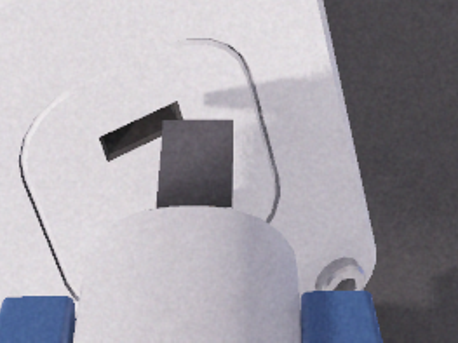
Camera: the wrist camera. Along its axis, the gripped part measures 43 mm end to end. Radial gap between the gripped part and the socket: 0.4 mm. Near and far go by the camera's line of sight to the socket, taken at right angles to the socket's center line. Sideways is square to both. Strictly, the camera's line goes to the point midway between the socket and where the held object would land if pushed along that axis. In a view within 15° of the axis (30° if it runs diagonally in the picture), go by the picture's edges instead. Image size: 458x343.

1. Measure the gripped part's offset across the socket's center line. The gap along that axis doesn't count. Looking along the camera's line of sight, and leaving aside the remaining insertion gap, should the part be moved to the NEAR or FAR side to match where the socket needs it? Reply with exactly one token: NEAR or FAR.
FAR
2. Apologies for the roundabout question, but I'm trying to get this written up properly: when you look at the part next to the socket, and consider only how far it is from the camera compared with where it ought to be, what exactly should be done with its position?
Move it farther from the camera
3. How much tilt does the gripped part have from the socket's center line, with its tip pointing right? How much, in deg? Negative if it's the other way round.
24
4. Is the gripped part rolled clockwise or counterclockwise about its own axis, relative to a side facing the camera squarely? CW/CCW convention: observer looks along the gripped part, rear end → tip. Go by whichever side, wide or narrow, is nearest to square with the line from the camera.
counterclockwise
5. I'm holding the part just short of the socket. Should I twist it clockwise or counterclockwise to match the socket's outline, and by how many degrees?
Counterclockwise, 11 degrees.
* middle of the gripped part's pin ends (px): (200, 173)
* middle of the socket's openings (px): (158, 179)
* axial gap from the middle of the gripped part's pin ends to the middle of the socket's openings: 4.2 mm
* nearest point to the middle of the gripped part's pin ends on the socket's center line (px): (173, 207)
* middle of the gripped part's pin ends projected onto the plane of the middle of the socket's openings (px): (184, 146)
